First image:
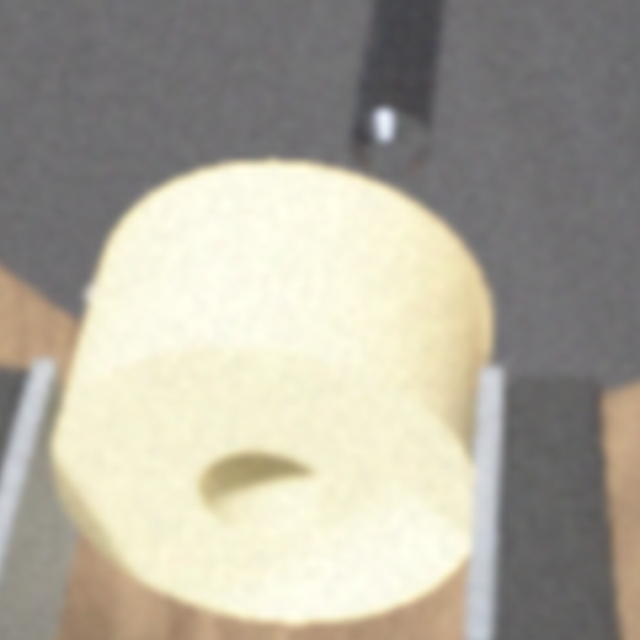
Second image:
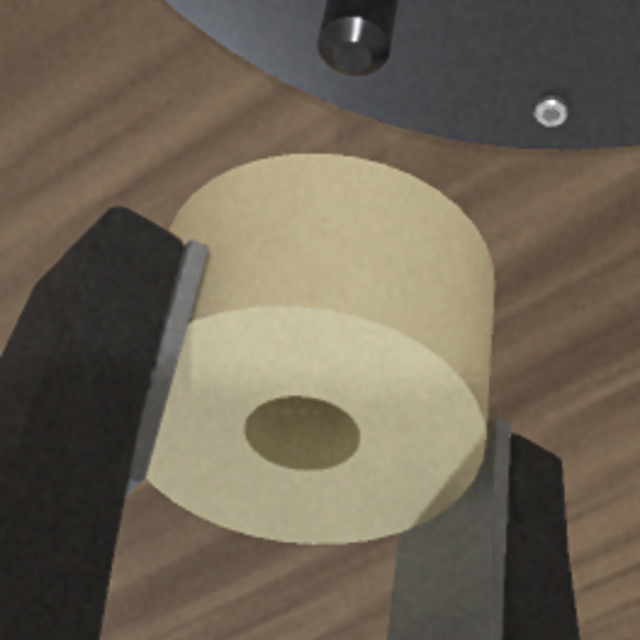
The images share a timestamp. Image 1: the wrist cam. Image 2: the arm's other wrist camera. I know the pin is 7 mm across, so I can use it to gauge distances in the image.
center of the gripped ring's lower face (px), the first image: x=294, y=311
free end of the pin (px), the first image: x=388, y=157
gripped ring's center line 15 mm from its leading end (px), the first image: x=268, y=471
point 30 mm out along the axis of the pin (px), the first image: x=354, y=431
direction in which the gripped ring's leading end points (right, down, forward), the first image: [0.00, -0.62, 0.78]
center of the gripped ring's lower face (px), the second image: x=330, y=276
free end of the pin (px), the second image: x=351, y=57
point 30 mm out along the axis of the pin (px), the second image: x=307, y=283
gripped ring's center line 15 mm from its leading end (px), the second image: x=306, y=413
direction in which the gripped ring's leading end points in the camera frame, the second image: [0.00, -0.62, 0.78]
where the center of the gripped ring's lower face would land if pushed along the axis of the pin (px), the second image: x=360, y=110
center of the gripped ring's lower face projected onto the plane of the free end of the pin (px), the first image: x=328, y=112
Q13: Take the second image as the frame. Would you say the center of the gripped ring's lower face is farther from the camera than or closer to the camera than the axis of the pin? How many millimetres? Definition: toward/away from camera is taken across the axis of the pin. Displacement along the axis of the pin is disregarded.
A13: farther, 6 mm
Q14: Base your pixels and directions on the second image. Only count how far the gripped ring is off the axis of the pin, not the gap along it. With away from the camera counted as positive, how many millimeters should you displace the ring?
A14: -6 mm
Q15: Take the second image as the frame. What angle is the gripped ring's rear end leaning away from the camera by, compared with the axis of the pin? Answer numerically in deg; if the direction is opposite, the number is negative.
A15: 0.0
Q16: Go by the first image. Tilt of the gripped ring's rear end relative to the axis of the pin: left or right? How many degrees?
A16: 0.0 deg
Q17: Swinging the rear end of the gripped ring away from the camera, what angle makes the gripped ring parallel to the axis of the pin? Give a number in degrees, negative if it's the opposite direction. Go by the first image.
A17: 0.0
